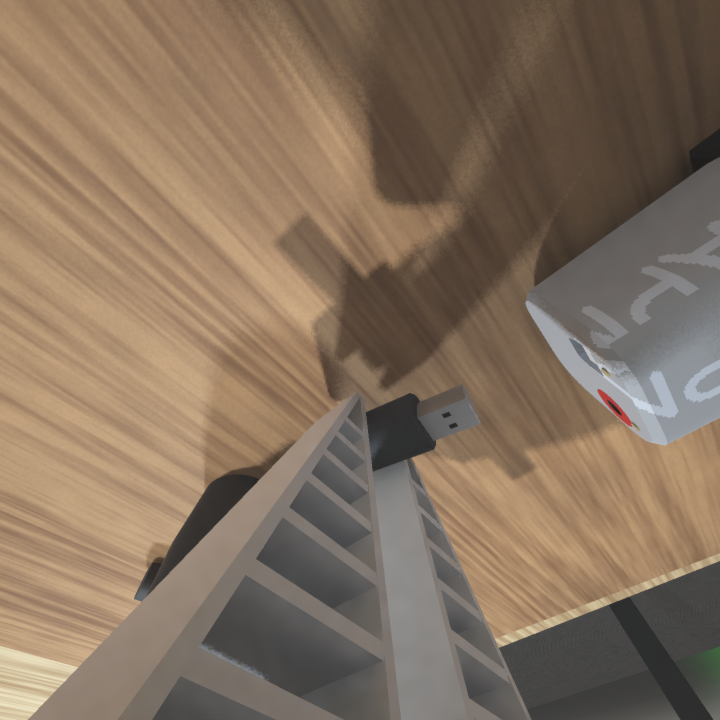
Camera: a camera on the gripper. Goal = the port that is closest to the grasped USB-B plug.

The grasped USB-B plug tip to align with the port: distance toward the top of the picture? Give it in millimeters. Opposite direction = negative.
-4.6
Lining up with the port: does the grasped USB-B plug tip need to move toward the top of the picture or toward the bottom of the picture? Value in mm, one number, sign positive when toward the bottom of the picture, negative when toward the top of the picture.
4.6
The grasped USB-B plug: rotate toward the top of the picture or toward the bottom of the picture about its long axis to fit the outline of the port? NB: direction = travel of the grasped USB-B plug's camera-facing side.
down
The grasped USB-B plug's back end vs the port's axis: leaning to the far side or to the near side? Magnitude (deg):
far side, 1°
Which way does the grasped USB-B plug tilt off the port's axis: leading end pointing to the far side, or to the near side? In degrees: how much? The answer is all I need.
near side, 1°
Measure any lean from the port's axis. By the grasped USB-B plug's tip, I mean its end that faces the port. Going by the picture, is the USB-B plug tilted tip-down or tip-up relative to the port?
tip-down
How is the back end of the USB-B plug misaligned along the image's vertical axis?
Tilted up
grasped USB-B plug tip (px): [471, 401]
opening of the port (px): [584, 355]
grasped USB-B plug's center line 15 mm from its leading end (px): [413, 424]
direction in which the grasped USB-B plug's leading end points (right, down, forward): [0.84, -0.42, -0.35]
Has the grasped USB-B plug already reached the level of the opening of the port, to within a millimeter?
no
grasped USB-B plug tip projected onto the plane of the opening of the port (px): [570, 336]
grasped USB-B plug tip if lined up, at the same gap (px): [483, 417]
